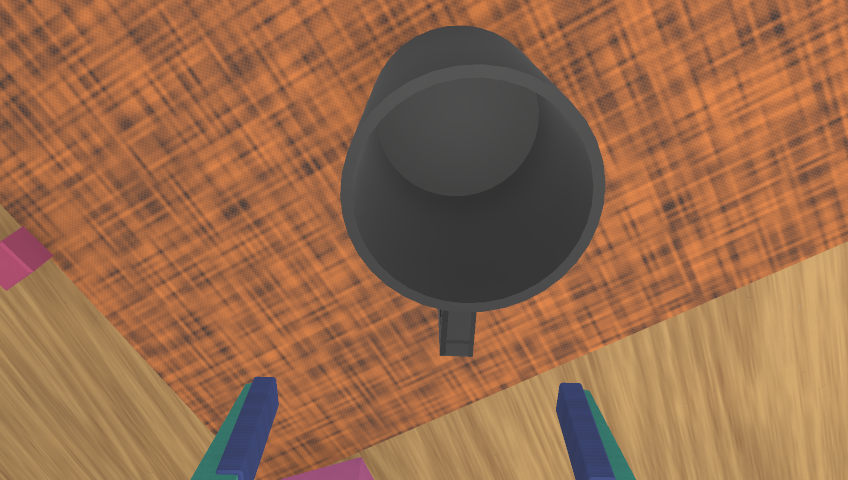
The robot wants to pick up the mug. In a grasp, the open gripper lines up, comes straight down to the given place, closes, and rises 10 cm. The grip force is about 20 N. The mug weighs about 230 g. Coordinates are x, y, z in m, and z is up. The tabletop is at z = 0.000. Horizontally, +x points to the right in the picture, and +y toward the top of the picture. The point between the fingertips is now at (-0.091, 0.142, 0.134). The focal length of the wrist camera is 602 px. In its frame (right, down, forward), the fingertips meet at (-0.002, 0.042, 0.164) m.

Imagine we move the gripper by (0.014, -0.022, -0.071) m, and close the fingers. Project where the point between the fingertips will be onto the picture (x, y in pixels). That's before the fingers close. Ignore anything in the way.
(455, 319)

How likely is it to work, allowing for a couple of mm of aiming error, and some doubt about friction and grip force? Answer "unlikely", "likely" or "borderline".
likely

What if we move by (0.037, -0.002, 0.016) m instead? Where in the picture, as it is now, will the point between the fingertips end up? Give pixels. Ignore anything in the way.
(565, 443)

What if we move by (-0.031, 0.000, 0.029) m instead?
(280, 477)

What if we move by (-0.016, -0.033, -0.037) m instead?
(373, 399)

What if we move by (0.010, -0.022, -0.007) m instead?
(453, 434)

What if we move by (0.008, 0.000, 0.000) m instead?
(446, 393)

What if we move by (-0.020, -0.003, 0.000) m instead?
(344, 400)

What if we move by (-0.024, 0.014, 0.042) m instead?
(292, 476)

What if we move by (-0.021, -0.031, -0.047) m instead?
(361, 376)
